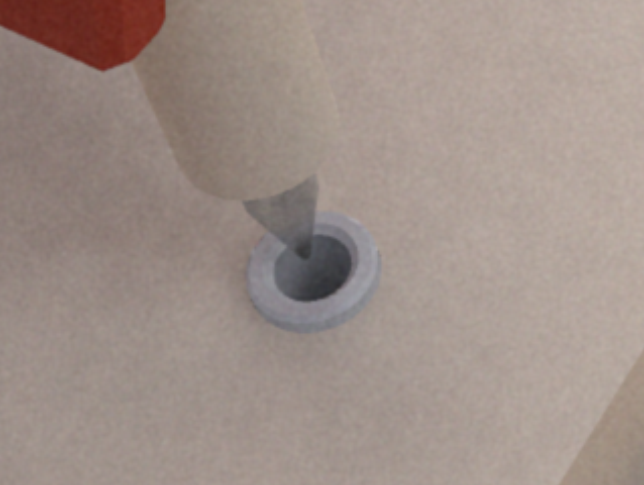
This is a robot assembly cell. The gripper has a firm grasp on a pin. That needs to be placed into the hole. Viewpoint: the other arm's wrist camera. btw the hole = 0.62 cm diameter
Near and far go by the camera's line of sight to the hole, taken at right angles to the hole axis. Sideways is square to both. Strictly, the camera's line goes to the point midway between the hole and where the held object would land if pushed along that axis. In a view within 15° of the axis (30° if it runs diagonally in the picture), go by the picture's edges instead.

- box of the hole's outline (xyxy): [271, 230, 350, 297]
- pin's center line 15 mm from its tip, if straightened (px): (259, 142)
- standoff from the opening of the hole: 1.5 mm
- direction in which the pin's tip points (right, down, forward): [0.06, 0.61, 0.79]

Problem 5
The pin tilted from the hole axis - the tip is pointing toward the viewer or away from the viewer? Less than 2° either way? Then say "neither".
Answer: neither
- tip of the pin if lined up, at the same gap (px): (306, 252)
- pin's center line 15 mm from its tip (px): (260, 141)
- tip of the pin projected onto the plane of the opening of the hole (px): (309, 265)

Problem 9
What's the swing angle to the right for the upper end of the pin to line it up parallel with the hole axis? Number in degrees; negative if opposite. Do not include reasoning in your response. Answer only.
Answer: 0
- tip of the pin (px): (305, 255)
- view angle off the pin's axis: 36°
